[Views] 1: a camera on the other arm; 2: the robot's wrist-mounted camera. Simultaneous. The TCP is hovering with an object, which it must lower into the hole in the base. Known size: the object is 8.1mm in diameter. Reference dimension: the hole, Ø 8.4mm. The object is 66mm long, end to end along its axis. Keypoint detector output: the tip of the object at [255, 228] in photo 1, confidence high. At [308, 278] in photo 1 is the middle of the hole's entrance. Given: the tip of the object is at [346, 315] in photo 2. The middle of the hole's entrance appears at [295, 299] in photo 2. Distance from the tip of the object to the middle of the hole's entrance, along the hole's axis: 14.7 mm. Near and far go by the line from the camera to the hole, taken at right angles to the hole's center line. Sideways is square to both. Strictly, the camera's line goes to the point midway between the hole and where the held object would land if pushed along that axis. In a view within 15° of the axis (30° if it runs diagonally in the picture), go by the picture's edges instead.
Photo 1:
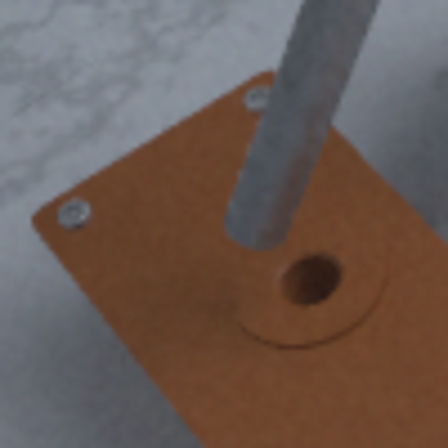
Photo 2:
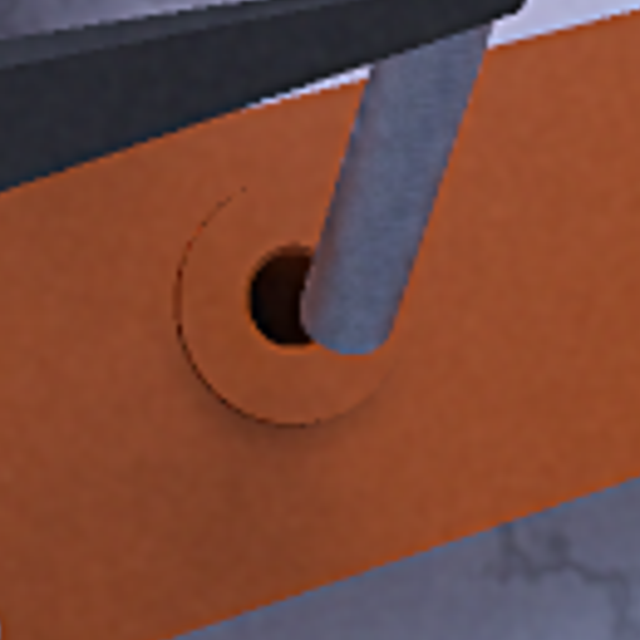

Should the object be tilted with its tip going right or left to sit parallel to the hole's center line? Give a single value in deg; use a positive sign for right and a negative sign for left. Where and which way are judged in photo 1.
+34

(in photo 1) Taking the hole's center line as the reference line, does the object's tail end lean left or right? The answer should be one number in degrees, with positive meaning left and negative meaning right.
-34

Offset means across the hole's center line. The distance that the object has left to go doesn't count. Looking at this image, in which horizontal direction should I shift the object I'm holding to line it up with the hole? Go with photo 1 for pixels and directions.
To the right.

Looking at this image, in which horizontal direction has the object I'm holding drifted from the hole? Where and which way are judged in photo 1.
To the left.

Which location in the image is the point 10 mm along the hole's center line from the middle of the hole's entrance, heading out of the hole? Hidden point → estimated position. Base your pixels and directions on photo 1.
[285, 238]

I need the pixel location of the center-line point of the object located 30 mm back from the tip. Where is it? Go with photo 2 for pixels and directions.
[426, 61]

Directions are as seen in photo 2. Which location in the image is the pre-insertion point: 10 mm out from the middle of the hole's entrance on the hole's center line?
[327, 288]

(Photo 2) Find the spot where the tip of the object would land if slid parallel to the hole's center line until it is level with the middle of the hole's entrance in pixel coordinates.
[298, 330]

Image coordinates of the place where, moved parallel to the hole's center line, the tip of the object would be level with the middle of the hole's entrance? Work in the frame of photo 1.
[290, 287]

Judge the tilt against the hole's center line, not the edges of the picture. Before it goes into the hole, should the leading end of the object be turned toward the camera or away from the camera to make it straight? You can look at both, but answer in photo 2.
away
